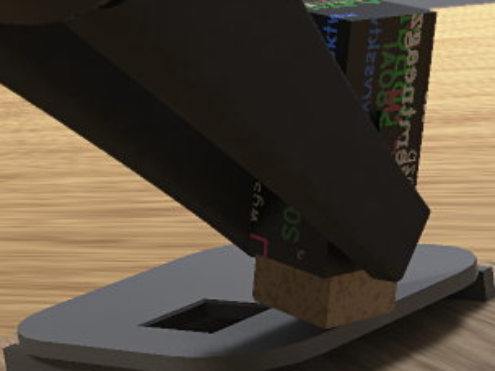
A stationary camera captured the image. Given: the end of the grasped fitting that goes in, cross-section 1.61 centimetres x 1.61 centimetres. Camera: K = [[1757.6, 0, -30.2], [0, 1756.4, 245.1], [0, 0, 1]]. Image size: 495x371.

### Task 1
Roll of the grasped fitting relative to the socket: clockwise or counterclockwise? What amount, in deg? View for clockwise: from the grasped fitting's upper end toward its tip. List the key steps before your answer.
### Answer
Across its tip, its midline runs from (287, 293) to (358, 320)
Matched to the socket, that would run from (285, 294) to (360, 320)
So it's rolled about 4° clockwise
Answer: 4° clockwise
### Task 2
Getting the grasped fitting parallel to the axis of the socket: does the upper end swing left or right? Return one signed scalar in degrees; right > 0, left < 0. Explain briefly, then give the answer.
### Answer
Tip at (322, 306)
30 mm back along its center line: (341, 127)
If it were straight, that would be at (297, 126)
The difference has a component of 42.2 px right
At about 6.42 px/mm, that's 42.2 / 6.42 = 6.6 mm
Its upper end leans asin(6.6 / 30) = 13° that way, so its tip points left
Answer: -13
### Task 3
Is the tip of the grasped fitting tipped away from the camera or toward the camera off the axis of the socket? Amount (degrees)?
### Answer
5° away
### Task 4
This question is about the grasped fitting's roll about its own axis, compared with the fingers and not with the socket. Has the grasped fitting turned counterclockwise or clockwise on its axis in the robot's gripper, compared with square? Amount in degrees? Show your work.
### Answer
Across its tip, its midline runs from (287, 293) to (358, 320)
Square in the fingers, that would run from (284, 294) to (361, 319)
So it's rolled about 5° clockwise
Answer: 5° clockwise
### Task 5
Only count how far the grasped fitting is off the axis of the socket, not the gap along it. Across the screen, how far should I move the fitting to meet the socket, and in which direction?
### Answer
18.9 mm to the left
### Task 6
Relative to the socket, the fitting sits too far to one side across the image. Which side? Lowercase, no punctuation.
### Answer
right
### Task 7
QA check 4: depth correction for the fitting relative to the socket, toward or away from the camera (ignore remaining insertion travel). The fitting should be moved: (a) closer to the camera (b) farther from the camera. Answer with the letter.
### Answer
b
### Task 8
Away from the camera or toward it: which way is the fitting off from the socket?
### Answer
toward
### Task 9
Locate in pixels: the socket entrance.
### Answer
(208, 315)
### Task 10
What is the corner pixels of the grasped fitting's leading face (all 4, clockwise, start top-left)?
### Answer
(255, 301), (319, 286), (390, 312), (325, 329)
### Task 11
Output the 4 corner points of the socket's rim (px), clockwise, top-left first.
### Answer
(141, 325), (204, 299), (275, 305), (212, 332)
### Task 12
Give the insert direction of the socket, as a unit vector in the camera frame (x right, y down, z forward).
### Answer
[0.17, 0.97, 0.19]
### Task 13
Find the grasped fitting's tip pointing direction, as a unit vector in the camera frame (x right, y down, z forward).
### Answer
[-0.04, 0.95, 0.30]
